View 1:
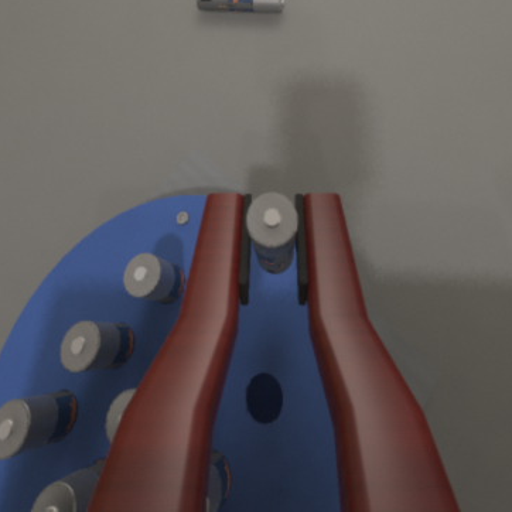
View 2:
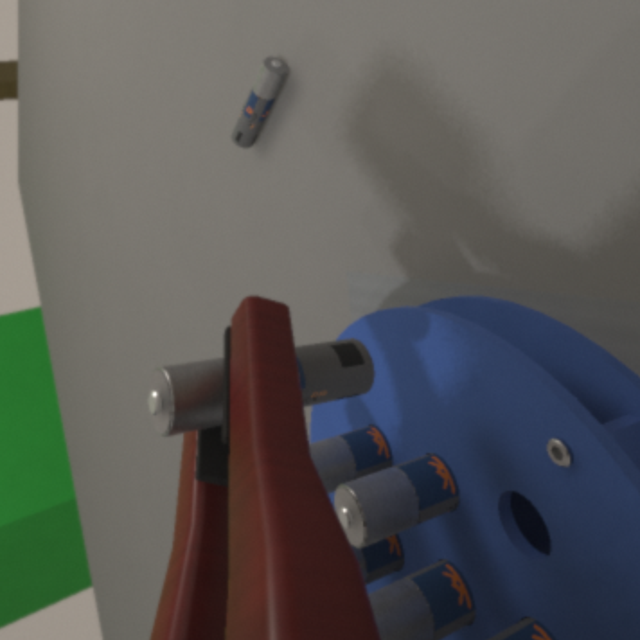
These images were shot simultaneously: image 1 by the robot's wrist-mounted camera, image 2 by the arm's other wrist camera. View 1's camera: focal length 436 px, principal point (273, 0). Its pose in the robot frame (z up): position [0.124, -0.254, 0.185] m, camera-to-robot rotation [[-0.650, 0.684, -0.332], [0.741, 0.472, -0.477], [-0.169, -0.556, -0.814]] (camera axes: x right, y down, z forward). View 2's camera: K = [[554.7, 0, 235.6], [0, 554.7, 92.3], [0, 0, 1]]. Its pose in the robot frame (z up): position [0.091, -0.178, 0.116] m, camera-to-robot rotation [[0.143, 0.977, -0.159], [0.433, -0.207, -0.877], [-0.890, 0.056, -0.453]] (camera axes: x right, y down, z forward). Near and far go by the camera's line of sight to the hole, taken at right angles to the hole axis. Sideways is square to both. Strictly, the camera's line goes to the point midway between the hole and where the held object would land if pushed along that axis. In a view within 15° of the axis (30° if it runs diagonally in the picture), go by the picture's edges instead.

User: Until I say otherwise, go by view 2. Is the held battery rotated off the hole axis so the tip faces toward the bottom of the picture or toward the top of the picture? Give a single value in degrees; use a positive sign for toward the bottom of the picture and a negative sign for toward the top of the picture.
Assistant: 1

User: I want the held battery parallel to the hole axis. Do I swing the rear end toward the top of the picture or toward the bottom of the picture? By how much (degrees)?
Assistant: Down, 1°

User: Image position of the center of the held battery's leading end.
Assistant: (357, 365)

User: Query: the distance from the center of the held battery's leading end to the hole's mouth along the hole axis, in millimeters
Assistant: 21.2 mm

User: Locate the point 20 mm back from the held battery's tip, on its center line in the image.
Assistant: (277, 380)

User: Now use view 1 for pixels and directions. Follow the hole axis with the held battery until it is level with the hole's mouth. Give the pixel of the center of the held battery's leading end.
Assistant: (282, 263)

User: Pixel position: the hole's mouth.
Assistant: (263, 398)

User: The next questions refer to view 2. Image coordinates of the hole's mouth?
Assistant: (523, 525)

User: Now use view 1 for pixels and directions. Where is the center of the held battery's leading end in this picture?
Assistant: (275, 252)

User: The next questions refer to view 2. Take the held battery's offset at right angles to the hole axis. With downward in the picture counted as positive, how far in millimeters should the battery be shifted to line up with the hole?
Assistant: +32.7 mm

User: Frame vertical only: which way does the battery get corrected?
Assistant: Toward the bottom

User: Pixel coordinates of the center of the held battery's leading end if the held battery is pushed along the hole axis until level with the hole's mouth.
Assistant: (433, 347)

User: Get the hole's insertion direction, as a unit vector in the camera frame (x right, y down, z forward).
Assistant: [0.90, 0.02, 0.44]

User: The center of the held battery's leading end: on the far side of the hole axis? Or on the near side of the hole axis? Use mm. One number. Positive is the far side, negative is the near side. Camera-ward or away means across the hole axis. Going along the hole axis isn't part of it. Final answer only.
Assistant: 2.4

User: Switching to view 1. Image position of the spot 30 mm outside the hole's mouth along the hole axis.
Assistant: (245, 412)

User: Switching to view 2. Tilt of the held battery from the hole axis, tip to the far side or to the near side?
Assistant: Far side

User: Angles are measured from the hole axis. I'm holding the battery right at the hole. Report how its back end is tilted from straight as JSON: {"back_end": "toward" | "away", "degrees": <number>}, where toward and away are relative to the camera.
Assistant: {"back_end": "toward", "degrees": 5}

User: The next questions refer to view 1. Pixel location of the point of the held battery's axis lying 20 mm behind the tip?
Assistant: (274, 240)

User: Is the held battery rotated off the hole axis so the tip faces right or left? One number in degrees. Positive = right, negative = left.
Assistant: -6

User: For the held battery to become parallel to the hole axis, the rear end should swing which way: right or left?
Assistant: Left
